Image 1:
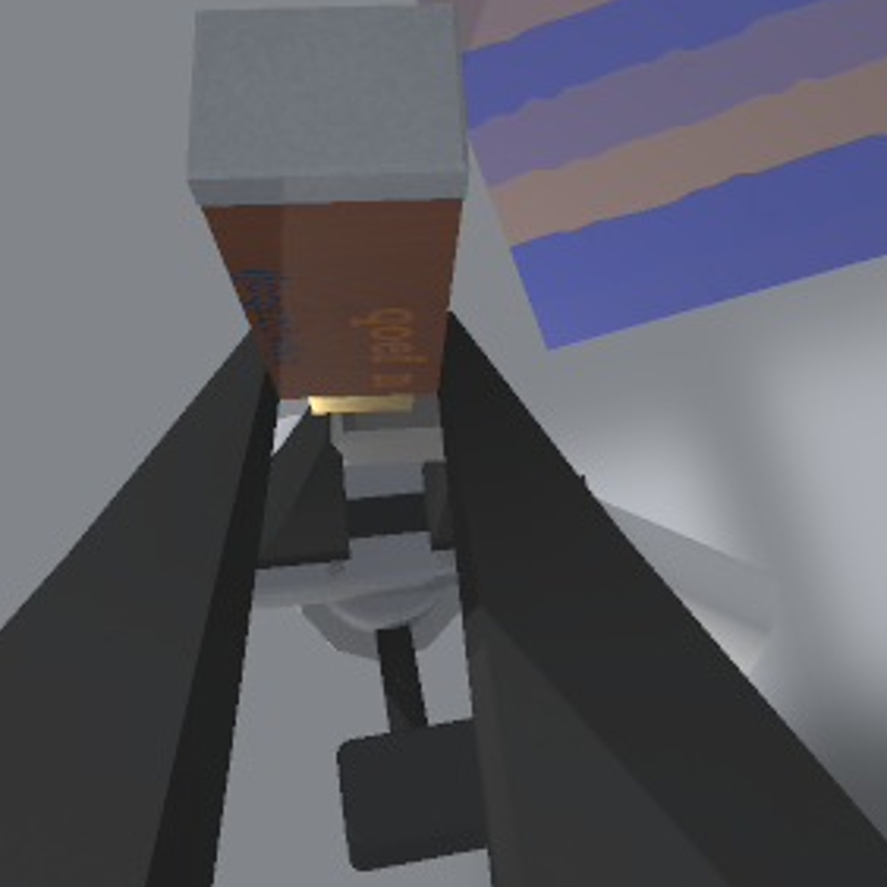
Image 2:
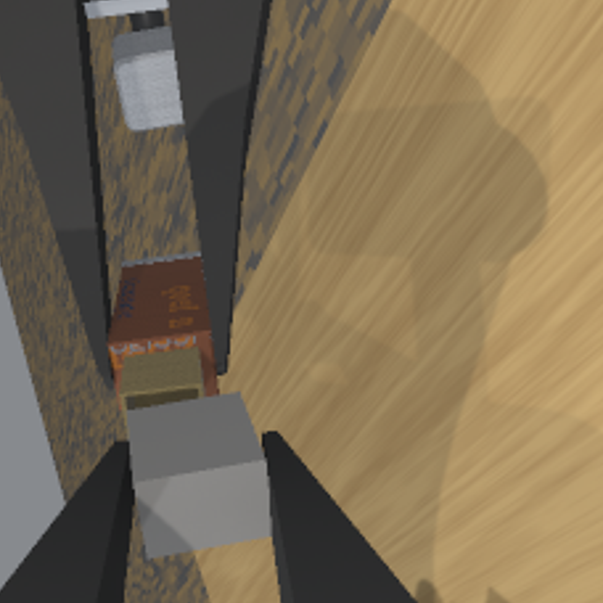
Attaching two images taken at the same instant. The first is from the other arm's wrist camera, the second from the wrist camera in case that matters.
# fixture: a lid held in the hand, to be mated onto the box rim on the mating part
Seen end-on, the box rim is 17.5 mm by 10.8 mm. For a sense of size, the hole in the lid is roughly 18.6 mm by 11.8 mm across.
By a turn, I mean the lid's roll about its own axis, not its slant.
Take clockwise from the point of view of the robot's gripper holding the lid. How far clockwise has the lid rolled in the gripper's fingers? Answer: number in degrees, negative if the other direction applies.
-4
